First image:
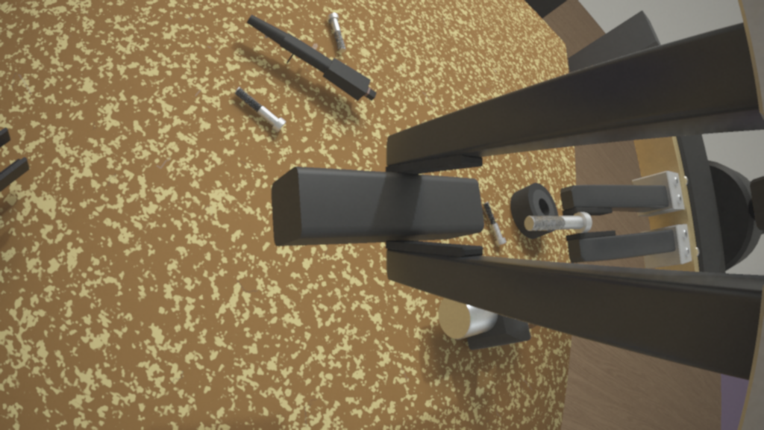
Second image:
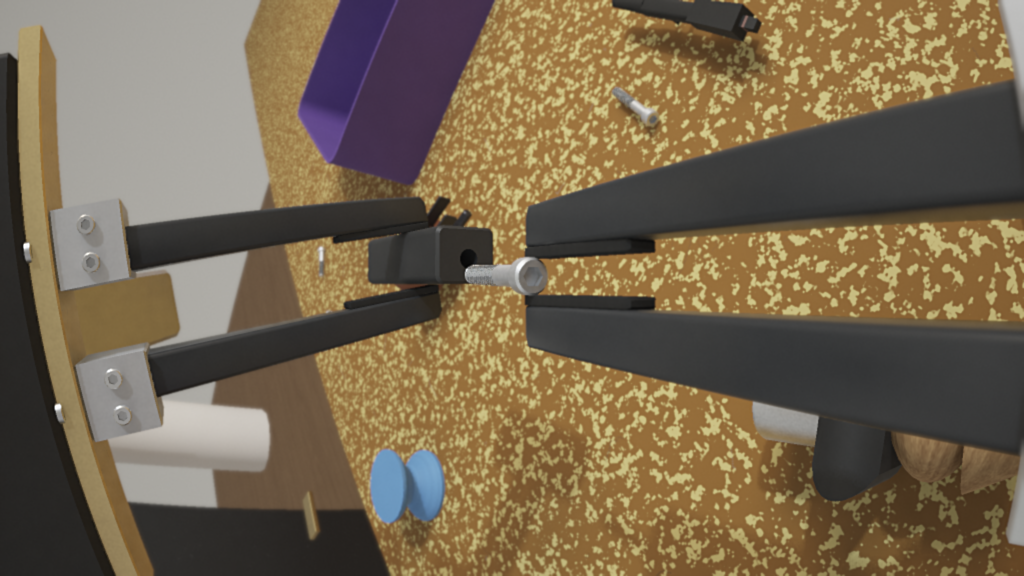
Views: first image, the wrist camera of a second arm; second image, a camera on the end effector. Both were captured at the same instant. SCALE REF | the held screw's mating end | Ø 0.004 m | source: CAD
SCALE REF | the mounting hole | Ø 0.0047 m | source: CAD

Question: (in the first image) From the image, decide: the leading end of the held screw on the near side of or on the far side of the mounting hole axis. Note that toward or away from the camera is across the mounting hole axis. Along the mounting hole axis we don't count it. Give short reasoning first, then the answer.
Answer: The first image: tip at [529, 223], mounting hole at [460, 213]
The second image: tip at [473, 274], mounting hole at [468, 258]
Let g be the gap along the axis, d the offset away from the first image's camera, and s the offset downward in the first image
s ≈ 2.6 mm
In the first image it looks 18.8 mm out along the axis: 0.72 g - 0.7 d + 0.01 s = 18.8
In the second image it looks 0.8 mm out along the axis: 0.49 g + 0.87 d + 0.06 s = 0.8
Solving: g = 17.3 mm, d = -9.0 mm
Answer: near side
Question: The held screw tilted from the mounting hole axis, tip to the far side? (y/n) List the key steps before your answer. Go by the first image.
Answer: Tip at [529, 223]
20 mm back along its center line: [574, 222]
If it were straight, that would be at [567, 222]
The difference has a component of 7.5 px to the near side
At about 2.74 px/mm, that's 7.5 / 2.74 = 2.7 mm
Its tail end leans asin(2.7 / 20) = 8° that way, so its tip points to the far side
Answer: yes
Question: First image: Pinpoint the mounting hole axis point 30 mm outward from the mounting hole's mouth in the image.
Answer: [530, 214]
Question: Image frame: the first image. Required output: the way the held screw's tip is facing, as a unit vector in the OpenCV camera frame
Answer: [-0.91, 0.00, -0.42]
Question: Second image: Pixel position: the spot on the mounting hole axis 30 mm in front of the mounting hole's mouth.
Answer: [545, 252]
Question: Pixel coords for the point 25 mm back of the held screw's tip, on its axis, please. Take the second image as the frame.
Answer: [532, 276]
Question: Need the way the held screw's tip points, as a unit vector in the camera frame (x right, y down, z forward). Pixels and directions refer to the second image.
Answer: [-0.43, -0.03, 0.90]
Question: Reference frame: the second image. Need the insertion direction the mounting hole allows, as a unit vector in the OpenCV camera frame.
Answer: [-0.54, 0.00, 0.84]
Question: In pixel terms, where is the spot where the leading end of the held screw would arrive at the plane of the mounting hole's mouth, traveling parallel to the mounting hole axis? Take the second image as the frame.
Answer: [436, 276]
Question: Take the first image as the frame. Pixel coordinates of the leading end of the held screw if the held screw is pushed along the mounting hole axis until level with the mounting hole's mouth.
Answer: [486, 224]
